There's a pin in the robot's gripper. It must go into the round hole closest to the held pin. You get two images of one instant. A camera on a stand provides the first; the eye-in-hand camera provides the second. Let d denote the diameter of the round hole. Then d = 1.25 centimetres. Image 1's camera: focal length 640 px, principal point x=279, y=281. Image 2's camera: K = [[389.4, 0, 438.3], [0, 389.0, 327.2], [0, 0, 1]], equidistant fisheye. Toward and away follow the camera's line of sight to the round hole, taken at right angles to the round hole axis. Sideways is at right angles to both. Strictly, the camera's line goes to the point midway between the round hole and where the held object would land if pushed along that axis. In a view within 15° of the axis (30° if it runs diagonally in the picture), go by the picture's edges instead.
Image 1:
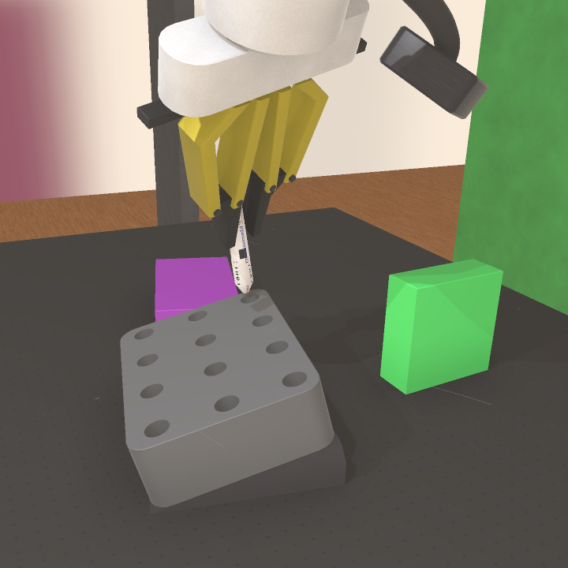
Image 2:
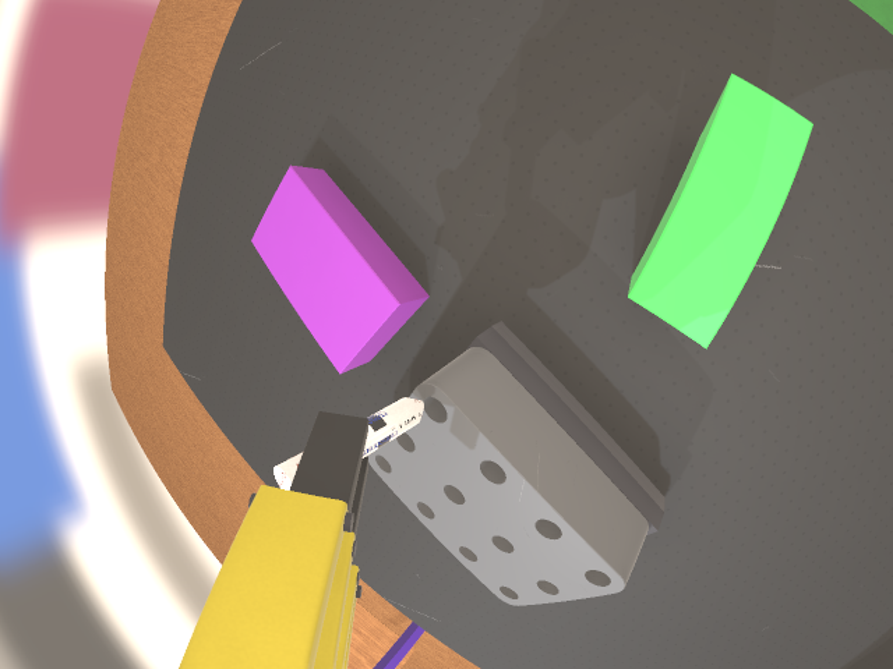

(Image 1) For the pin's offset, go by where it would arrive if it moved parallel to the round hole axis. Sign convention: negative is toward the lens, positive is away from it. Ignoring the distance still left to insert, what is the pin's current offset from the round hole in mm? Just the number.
5.4

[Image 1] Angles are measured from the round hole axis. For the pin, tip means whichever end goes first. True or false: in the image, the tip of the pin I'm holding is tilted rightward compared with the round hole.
False

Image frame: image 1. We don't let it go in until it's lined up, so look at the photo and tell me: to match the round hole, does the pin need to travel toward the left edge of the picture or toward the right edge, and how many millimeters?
Toward the right edge, 1.6 mm

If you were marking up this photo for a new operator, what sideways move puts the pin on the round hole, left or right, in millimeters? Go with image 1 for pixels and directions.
Right, 1.6 mm

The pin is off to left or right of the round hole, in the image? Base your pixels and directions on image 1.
Left

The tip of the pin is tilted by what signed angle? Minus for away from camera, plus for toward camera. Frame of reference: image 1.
+4.4°

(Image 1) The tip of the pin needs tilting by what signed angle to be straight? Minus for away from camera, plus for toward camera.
-4.4°

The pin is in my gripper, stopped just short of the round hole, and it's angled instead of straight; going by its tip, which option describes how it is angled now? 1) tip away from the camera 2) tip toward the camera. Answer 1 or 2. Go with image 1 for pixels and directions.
2
